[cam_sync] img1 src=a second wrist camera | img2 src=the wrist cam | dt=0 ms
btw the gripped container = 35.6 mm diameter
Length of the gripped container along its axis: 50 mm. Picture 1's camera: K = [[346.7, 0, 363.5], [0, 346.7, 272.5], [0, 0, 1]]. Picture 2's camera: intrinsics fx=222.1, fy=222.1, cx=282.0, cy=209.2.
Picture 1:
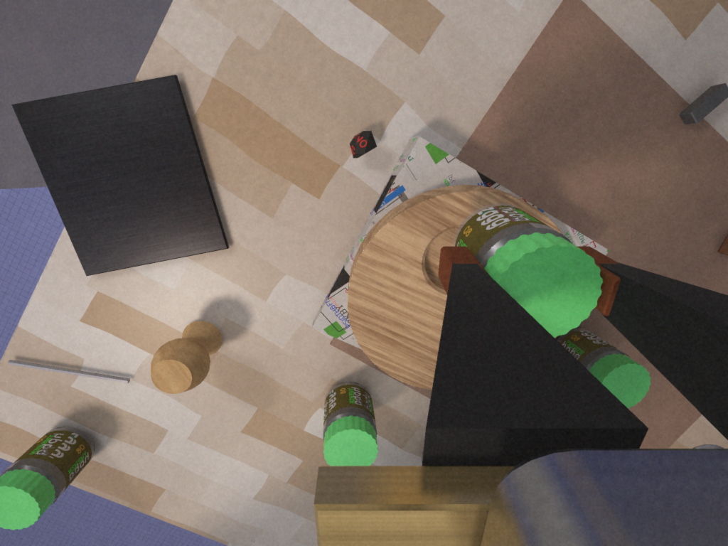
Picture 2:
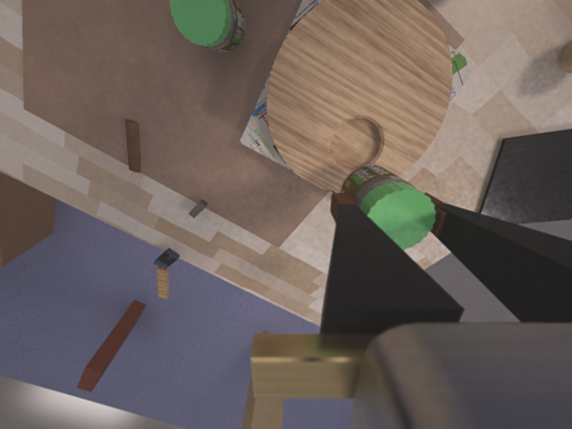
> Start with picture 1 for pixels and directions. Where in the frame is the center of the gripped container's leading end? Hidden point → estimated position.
(491, 242)

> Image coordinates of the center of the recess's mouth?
(460, 262)

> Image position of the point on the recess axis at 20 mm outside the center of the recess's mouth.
(470, 276)

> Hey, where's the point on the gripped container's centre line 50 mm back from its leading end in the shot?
(545, 295)

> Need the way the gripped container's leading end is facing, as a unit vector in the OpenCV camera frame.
[0.00, -0.41, 0.91]

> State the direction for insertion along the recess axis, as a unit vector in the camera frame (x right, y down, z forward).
[0.00, -0.41, 0.91]

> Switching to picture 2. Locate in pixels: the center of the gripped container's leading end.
(364, 189)

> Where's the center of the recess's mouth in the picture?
(356, 145)

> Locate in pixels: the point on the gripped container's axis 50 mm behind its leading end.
(399, 222)

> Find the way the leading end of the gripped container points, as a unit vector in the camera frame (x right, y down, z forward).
[0.00, -0.41, 0.91]

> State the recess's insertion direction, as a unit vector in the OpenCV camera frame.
[0.00, -0.41, 0.91]

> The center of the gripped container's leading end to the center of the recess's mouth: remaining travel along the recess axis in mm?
36.0 mm

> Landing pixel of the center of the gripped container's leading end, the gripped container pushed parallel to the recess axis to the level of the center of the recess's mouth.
(350, 175)

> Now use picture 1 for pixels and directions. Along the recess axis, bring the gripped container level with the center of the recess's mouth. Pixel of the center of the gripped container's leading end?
(469, 220)

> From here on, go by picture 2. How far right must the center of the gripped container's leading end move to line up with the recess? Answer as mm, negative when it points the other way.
1.9

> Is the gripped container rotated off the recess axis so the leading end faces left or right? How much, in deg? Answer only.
0.0°

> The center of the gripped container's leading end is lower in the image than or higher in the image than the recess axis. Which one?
lower

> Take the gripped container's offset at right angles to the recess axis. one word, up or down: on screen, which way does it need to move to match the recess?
up
